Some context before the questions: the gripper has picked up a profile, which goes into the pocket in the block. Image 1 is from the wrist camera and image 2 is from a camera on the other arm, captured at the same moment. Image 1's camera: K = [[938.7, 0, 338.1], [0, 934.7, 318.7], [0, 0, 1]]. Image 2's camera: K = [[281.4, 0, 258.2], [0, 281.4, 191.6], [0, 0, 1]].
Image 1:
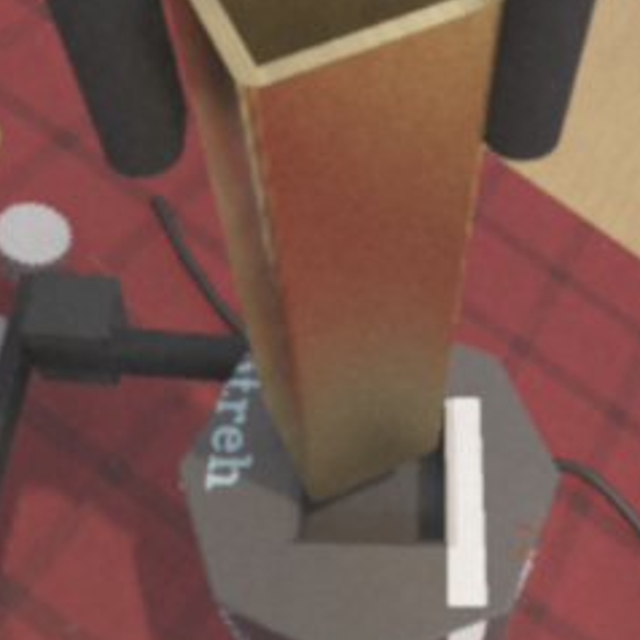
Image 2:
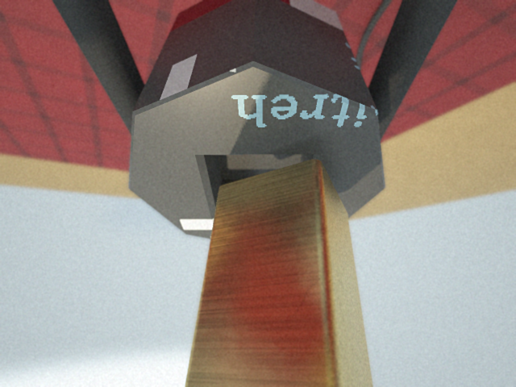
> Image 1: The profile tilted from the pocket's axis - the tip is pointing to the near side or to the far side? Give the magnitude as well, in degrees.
far side, 3°
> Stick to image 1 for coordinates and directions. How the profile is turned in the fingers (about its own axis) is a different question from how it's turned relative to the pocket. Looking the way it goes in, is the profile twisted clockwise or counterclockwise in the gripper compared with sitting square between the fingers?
It's twisted counterclockwise in the gripper.
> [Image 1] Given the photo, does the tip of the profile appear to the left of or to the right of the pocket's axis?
left
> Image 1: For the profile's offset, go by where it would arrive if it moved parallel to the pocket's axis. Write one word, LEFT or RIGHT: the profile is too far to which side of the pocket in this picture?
LEFT
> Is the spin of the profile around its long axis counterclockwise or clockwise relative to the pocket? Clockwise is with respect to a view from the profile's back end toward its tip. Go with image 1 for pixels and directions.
counterclockwise
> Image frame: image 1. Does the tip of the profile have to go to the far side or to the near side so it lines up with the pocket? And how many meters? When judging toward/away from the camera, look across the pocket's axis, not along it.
near side, 0.0089 m
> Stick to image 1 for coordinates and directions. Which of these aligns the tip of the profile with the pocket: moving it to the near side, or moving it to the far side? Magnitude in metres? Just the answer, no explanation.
near side, 0.0089 m
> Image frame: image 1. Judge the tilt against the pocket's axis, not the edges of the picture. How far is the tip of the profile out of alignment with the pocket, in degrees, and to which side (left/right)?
2 degrees, left
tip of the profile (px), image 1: x=348, y=416
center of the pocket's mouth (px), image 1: x=373, y=466
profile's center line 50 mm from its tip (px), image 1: x=341, y=295
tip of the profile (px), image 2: x=286, y=202
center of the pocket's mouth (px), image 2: x=258, y=193
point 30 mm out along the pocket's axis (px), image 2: x=258, y=283
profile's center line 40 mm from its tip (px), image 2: x=285, y=358
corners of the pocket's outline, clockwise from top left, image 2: x=202, y=159, x=314, y=159, x=301, y=219, x=216, y=219
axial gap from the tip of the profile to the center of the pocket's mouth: 0.0079 m
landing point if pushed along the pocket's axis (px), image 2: x=284, y=182
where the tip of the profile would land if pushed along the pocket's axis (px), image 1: x=350, y=432
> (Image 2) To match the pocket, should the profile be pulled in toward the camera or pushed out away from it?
Pushed out
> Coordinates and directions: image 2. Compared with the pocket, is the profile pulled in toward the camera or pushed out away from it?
Pulled in
